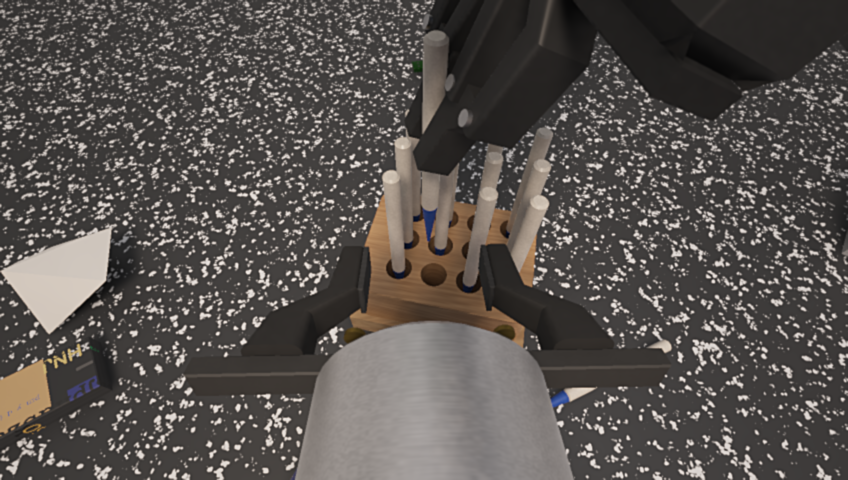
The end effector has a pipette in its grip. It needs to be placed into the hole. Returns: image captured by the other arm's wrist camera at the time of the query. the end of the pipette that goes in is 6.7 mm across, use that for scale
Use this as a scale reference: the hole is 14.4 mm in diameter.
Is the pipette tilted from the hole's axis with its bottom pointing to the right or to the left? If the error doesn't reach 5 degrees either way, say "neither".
neither
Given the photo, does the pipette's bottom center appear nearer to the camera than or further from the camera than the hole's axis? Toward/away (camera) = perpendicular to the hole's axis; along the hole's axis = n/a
Further
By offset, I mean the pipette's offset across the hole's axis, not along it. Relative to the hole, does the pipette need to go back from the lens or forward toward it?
Forward toward the lens, 1.5 mm.
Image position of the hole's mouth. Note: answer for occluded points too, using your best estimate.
(433, 274)
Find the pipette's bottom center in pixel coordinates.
(428, 240)
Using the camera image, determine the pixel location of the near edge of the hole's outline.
(433, 286)
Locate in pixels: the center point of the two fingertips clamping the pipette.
(425, 147)
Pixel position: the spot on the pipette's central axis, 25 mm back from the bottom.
(429, 208)
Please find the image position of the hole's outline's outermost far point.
(434, 263)
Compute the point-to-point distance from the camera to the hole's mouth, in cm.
22.1 cm
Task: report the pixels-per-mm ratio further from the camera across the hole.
1.6
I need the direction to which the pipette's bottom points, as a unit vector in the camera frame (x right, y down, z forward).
[-0.01, 0.55, 0.84]
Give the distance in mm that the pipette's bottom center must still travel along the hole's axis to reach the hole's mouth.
31.4 mm
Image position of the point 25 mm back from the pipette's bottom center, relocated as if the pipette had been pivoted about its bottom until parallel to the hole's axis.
(429, 208)
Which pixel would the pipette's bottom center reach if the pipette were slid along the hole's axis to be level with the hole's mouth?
(427, 271)
